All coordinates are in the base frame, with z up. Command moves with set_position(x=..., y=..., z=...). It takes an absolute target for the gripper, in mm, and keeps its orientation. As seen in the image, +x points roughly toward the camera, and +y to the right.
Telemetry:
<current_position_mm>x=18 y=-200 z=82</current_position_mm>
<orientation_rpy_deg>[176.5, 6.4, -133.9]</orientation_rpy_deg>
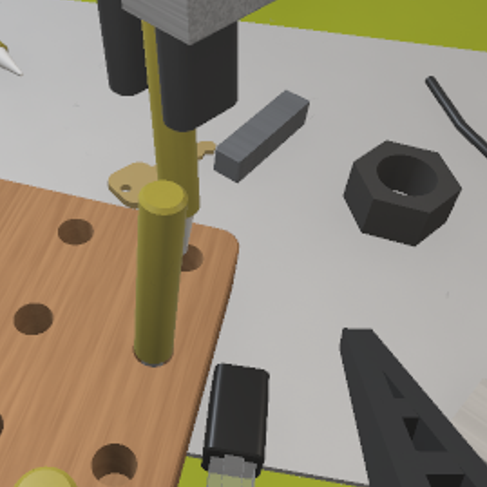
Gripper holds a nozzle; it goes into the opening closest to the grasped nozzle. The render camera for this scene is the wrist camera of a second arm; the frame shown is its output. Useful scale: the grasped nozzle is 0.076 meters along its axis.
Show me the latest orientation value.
[176.5, 6.4, -133.9]
